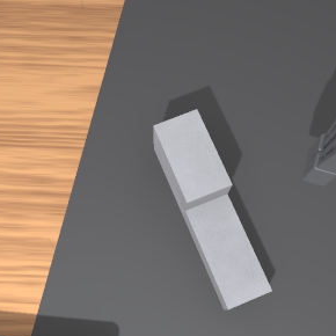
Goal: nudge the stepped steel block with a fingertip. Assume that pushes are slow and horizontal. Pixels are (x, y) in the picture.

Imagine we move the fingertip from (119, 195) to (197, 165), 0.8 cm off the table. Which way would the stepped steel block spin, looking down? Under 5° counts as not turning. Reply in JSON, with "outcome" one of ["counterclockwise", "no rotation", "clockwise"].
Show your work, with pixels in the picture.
In the picture, it goes mostly right.
The center of mass is at (203, 197).
The push's line passes above the center of mass.
Pushing right, above the center of mass, turns it clockwise.
Answer: {"outcome": "clockwise"}
